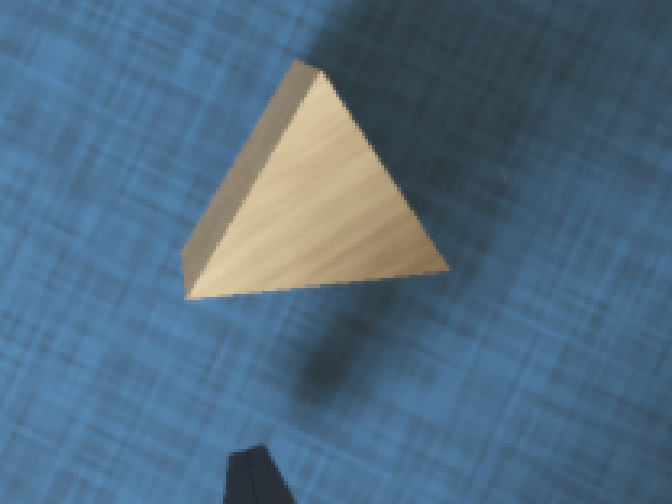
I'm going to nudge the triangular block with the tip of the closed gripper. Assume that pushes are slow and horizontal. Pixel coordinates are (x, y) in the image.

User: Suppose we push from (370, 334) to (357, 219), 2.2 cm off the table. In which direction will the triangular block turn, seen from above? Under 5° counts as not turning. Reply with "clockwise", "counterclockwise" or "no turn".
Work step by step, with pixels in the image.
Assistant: In the image, it goes mostly up.
The center of mass is at (305, 194).
The push's line passes right of the center of mass.
Pushing up, right of the center of mass, turns it counterclockwise.
Answer: counterclockwise
